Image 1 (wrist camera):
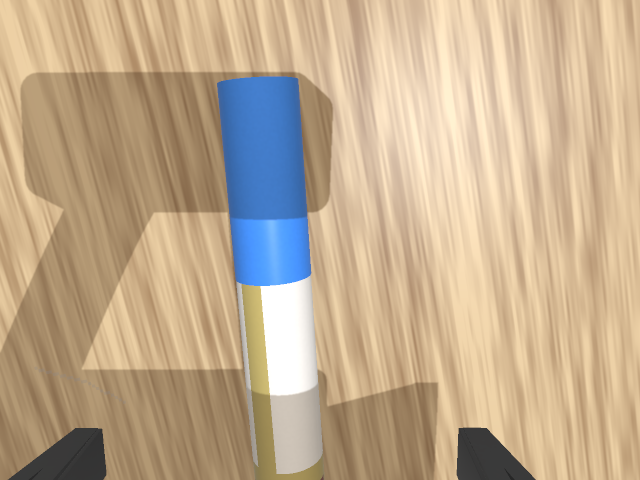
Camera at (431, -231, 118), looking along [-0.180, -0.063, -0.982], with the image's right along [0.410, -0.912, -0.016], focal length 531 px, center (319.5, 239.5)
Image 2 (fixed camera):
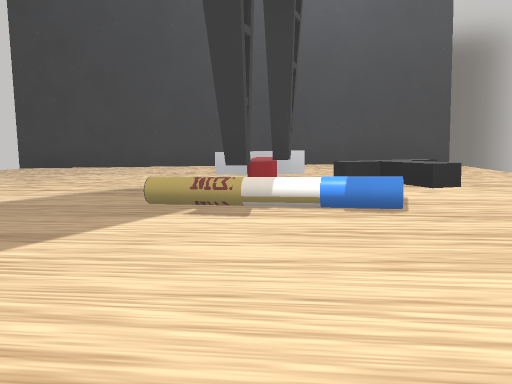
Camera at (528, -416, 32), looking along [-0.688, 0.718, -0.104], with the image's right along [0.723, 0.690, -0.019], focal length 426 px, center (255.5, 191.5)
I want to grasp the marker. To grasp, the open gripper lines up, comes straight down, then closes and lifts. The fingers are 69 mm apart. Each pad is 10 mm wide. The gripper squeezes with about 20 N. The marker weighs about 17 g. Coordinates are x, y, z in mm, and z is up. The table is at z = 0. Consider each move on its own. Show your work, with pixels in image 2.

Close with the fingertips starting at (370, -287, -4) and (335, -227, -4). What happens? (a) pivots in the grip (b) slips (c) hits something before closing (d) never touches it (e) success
Open fingertips: (204, 224) and (242, 205)
Their height above the table: -4 mm
Way in: a finger hits the table at (235, 199).
Answer: c

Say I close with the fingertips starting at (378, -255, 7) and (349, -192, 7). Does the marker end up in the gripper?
Open fingertips: (262, 196) and (294, 184)
Their height above the table: 7 mm
Way in: clear.
The fingers overlap it by 10 mm from their tips.
Width at the pads: 15 mm
Once gripped, the pads press on it head-on.
Weight: about 17 g
Center of mass: (266, 191), 1 mm horizontally from the middle of where it's gripped
The pads can hold that.
Answer: Yes
